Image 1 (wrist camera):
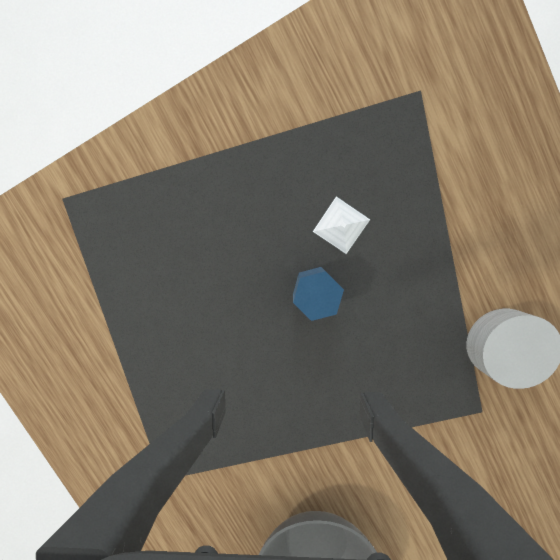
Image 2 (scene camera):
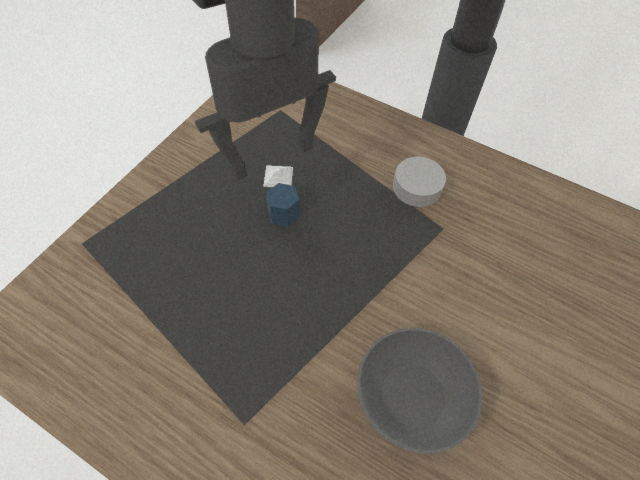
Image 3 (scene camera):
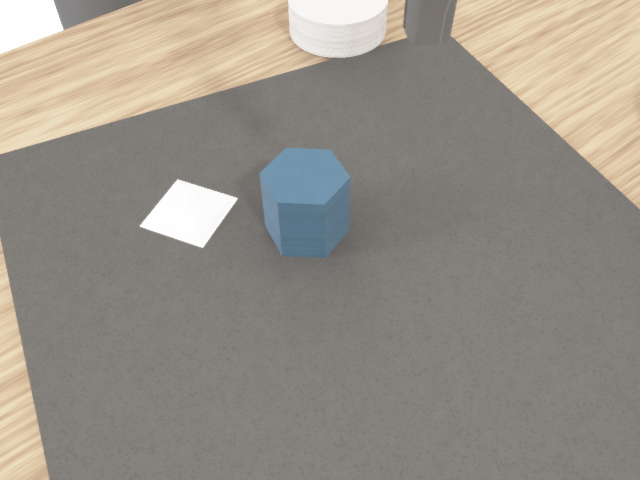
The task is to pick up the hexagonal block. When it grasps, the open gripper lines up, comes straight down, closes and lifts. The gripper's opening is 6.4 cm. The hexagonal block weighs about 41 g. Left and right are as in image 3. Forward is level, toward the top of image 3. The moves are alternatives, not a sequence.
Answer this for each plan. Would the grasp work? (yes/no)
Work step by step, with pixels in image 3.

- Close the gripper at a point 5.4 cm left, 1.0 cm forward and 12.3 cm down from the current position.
Open fingertips: [254, 164] and [271, 259]
Their height above the table: 2.1 cm
Way in: clear.
The fingers overlap it by 1.7 cm from their tips.
They only catch its edge, so the first finger pushes it aside.
Answer: no

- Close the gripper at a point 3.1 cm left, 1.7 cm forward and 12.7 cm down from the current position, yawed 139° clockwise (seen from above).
Open fingertips: [262, 175] and [362, 233]
Their height above the table: 1.8 cm
Way in: clear.
The fingers overlap it by 2.0 cm from their tips.
Width at the pads: 3.7 cm
Once gripped, the pads press on it head-on.
Weight: about 41 g
Center of mass: [305, 203], 0.2 cm horizontally from the middle of where it's gripped
The pads can hold that.
Answer: yes

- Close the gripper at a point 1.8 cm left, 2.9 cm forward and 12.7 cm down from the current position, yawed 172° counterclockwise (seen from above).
Open fingertips: [334, 143] and [341, 232]
Their height above the table: 1.7 cm
Way in: clear.
The fingers overlap it by 2.1 cm from their tips.
They only catch its edge, so the first finger pushes it aside.
Answer: no

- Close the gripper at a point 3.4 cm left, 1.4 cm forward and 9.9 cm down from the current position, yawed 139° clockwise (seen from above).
Open fingertips: [252, 136] and [359, 195]
Their height above the table: 4.6 cm
Way in: clear.
Between the pads: nothing. They close 0.8 cm short of it.
Answer: no

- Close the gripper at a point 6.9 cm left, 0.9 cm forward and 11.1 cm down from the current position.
Open fingertips: [224, 147] and [236, 243]
Their height above the table: 3.4 cm
Way in: clear.
Between the pads: nothing. They close 0.9 cm to the side of it.
Answer: no

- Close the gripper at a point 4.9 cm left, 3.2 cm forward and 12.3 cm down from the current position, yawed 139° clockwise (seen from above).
Open fingertips: [228, 150] and [324, 205]
Their height above the table: 2.2 cm
Way in: a finger hits the hexagonal block at [331, 176].
Answer: no

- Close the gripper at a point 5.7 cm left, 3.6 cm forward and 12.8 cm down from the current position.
Open fingertips: [253, 138] and [268, 223]
Their height above the table: 1.6 cm
Way in: a finger hits the hexagonal block at [276, 191].
Answer: no
